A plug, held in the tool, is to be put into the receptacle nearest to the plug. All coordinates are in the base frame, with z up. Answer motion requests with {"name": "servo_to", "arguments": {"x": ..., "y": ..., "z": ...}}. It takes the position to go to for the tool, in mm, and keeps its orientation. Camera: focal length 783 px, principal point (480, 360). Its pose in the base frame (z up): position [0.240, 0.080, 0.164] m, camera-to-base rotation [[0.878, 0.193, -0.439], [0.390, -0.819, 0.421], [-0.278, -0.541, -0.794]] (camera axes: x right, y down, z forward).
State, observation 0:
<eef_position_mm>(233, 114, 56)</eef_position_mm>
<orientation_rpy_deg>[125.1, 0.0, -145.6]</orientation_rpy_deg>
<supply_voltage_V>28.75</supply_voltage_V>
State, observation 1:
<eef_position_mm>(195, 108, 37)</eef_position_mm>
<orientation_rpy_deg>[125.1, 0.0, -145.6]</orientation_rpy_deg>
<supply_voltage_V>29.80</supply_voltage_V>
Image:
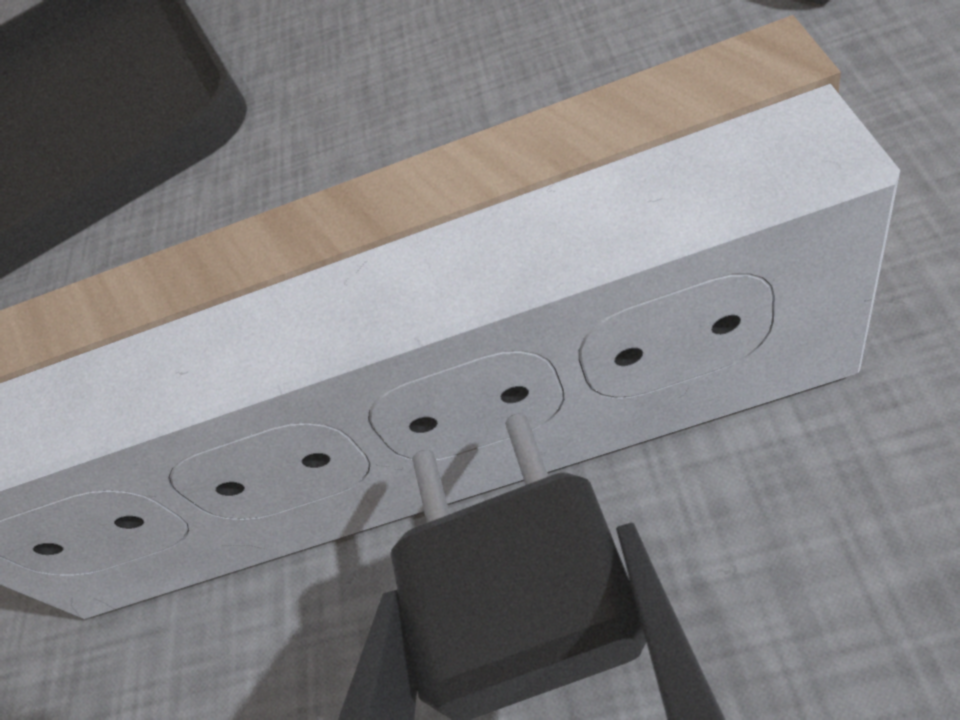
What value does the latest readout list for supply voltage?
29.80 V
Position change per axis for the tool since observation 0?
(-38, -6, -19)
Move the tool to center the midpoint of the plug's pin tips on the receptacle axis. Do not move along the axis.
{"name": "servo_to", "arguments": {"x": 196, "y": 109, "z": 36}}
